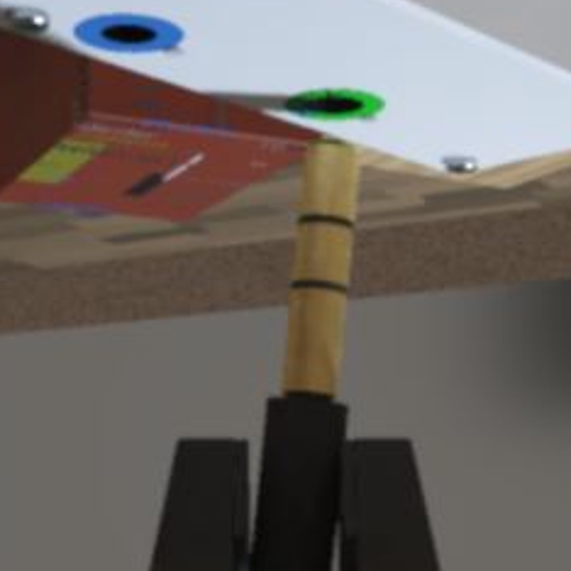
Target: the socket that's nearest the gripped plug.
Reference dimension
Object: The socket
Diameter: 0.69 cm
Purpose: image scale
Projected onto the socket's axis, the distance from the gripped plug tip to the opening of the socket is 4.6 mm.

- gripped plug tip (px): [334, 144]
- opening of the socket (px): [334, 105]
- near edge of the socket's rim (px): [334, 95]
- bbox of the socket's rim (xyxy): [304, 95, 364, 114]
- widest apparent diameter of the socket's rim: 60 px
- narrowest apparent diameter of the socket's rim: 18 px
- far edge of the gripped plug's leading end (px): [334, 149]
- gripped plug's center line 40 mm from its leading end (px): [298, 490]
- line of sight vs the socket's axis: 73°
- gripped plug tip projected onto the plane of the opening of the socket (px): [334, 105]
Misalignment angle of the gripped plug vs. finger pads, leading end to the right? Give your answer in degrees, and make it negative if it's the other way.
6
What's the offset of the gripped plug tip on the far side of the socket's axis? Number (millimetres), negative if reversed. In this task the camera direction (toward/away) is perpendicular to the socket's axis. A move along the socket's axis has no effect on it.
0
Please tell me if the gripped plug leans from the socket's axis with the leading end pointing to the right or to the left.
right
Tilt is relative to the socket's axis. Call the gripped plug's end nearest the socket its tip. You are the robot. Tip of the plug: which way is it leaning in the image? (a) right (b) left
a
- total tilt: 6°
